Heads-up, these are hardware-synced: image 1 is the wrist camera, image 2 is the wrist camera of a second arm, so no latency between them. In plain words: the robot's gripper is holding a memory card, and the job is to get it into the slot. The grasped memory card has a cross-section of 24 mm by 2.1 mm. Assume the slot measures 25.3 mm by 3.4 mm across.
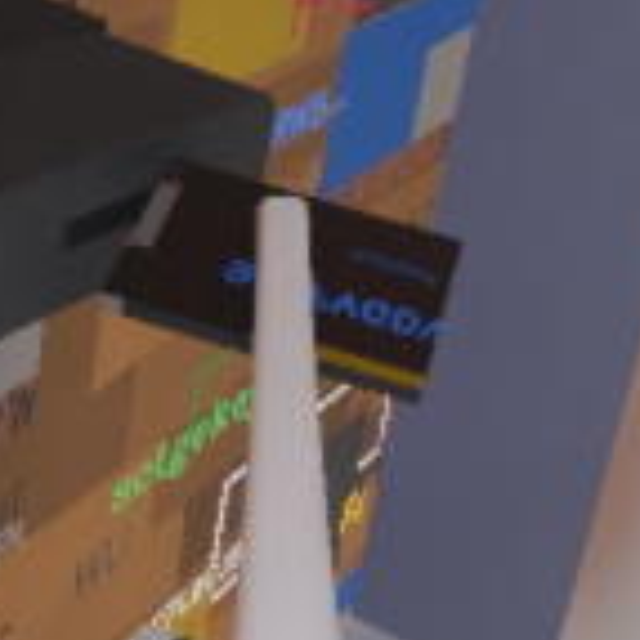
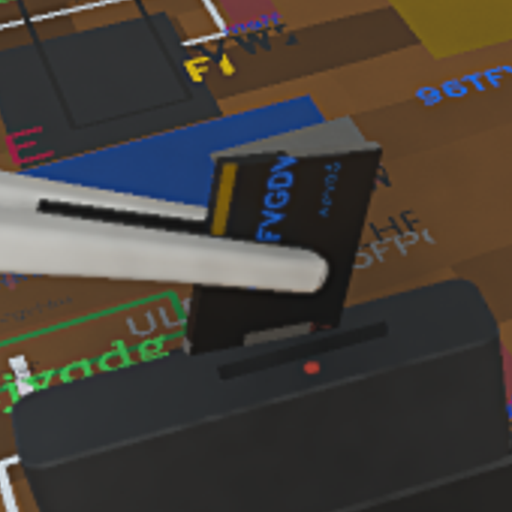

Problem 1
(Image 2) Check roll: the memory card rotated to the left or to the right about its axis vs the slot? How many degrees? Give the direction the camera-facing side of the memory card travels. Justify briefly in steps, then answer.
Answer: Across its leading end, its midline runs from (185, 352) to (335, 324)
Matched to the slot, that would run from (178, 338) to (342, 337)
So it's rolled about 15° to the right
So: Right, 15 degrees
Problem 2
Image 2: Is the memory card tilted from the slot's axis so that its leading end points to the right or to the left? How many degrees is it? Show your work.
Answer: Leading end at (262, 338)
30 mm back along its center line: (300, 164)
If it were straight, that would be at (222, 166)
The difference has a component of 76.5 px to the right
At about 7.67 px/mm, that's 76.5 / 7.67 = 10.0 mm
Its back end leans asin(10.0 / 30) = 19° that way, so its leading end points to the left
So: Left, 19 degrees
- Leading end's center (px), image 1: (137, 228)
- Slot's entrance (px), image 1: (136, 207)
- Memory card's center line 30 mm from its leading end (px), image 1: (423, 313)
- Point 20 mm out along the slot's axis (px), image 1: (298, 275)
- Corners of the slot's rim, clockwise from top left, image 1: (65, 222), (203, 166), (198, 194), (61, 253)
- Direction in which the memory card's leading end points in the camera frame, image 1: [-0.96, -0.28, 0.10]
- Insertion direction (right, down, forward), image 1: [-0.85, -0.34, 0.41]
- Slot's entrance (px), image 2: (304, 350)
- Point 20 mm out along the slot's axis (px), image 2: (281, 242)
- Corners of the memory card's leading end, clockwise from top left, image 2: (181, 348), (331, 320), (338, 328), (188, 357)
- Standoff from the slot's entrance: 3.9 mm
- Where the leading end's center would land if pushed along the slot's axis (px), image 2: (267, 358)
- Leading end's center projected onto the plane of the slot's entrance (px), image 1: (106, 215)
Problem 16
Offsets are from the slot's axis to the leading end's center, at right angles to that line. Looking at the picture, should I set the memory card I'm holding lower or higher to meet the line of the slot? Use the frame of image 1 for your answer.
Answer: higher
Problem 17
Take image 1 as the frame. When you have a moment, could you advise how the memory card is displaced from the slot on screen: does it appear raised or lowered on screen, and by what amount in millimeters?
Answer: Lowered, 1.9 mm
